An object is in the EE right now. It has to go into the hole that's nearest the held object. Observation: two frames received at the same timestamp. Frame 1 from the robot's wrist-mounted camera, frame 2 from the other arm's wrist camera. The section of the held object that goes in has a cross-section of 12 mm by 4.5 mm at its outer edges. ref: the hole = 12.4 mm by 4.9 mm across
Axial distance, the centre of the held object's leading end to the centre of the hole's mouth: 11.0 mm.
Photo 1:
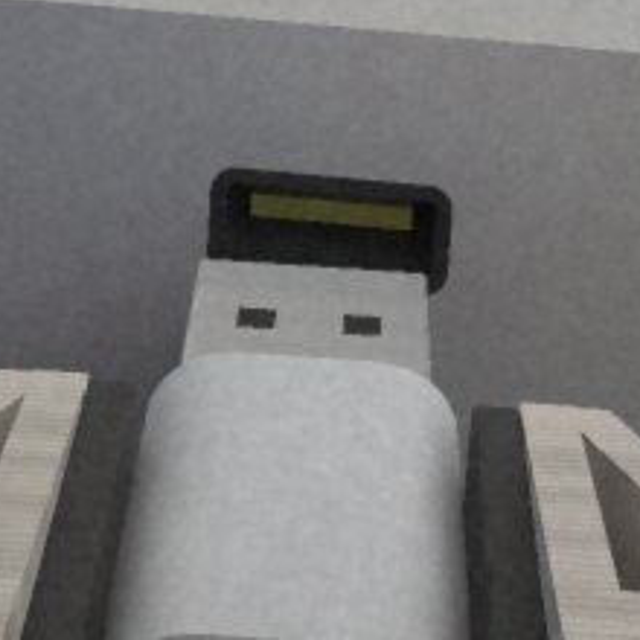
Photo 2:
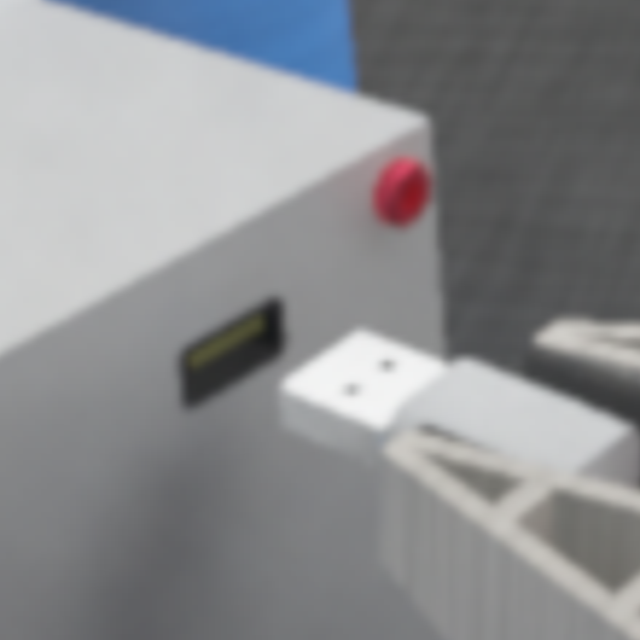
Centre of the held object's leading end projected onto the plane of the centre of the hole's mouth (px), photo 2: [232, 345]
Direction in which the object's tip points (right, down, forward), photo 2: [-0.79, -0.31, 0.52]
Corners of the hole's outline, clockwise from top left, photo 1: [227, 182], [436, 202], [430, 280], [222, 260]
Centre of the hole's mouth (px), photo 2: [233, 352]
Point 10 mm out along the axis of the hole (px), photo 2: [311, 382]
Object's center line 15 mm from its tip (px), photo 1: [298, 476]

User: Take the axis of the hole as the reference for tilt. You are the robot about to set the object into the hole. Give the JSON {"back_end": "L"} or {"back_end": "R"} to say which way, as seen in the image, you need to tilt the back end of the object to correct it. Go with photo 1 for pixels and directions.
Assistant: {"back_end": "L"}
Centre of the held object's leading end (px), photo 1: [310, 302]
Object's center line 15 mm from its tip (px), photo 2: [452, 432]
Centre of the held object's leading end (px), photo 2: [319, 378]

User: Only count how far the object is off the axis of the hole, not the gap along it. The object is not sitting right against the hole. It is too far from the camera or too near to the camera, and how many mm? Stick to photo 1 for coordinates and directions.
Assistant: Too near to the camera, by 0.7 mm.

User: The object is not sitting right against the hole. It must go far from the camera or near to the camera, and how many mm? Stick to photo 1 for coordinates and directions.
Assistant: Far from the camera, by 0.7 mm.
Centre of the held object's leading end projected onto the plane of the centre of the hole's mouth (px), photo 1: [330, 220]
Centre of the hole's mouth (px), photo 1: [328, 231]
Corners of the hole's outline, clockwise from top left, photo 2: [184, 355], [276, 303], [280, 349], [189, 402]

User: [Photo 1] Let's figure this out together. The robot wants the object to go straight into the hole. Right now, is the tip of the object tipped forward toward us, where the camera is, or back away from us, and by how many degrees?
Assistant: Forward toward us, 4.3 degrees.
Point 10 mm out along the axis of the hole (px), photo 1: [311, 306]
